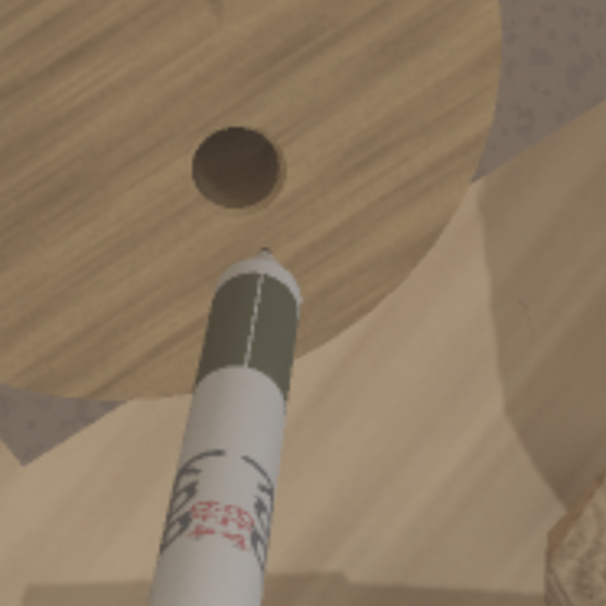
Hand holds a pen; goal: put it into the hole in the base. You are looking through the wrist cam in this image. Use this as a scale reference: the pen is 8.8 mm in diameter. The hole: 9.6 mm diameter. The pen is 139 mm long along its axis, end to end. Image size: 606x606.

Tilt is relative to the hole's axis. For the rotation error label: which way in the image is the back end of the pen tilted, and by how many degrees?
Left, 7°

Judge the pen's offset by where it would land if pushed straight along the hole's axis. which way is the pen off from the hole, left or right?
right

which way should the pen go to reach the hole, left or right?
left

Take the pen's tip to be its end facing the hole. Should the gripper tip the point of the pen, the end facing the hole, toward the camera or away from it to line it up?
Toward the camera

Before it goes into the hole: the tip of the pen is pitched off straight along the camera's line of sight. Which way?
Away from the lens

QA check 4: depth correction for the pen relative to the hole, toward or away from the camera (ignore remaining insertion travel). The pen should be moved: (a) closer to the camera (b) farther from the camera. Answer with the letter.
a

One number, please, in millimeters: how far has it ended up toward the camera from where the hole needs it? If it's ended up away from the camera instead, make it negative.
-5 mm

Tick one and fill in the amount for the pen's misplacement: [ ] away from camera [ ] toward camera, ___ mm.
Away from camera, 5 mm
